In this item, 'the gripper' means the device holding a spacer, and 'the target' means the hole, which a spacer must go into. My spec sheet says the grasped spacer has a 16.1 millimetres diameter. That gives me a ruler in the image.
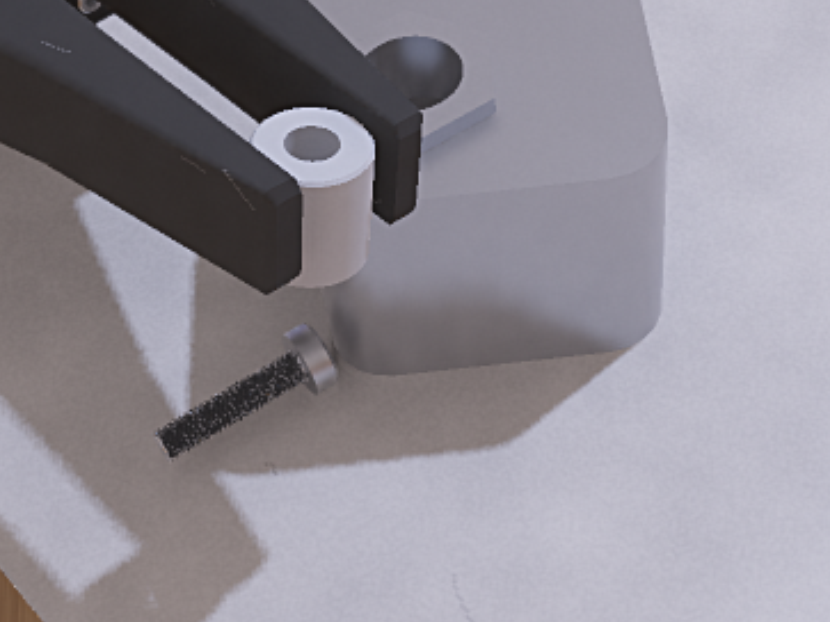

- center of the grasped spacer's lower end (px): [309, 246]
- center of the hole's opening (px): [410, 73]
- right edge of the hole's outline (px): [462, 63]
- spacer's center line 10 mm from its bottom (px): [311, 190]
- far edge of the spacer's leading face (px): [303, 207]
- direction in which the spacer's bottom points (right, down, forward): [-0.10, 0.76, 0.64]
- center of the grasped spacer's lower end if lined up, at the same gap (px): [406, 47]
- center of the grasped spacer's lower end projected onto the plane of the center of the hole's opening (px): [315, 270]

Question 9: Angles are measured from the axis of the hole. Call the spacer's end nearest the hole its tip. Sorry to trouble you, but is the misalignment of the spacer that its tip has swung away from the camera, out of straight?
No

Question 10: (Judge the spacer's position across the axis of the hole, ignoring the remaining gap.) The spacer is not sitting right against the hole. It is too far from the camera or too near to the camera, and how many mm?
Too near to the camera, by 34.9 mm.

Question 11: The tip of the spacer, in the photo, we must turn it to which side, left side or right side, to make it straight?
right
